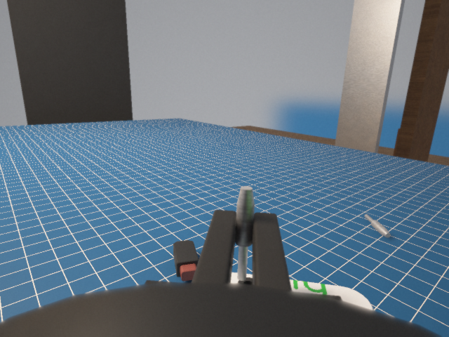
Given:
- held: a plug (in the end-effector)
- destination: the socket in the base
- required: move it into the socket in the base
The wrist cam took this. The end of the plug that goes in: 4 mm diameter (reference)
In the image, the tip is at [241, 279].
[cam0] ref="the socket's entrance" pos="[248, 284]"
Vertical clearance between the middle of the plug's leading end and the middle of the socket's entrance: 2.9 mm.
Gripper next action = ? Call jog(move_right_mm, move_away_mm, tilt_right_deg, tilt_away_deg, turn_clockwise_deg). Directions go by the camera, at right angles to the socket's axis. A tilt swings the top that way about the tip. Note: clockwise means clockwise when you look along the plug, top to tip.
jog(3.0, 0.7, 0, 0, 0)
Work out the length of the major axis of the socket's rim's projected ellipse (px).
10 px
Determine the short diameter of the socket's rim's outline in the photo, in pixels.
7 px
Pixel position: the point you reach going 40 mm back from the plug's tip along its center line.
[246, 193]
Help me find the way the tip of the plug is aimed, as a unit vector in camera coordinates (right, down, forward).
[-0.03, 0.96, 0.27]
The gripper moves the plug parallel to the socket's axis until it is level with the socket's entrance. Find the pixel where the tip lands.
[241, 284]
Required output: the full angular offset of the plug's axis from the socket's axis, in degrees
0°
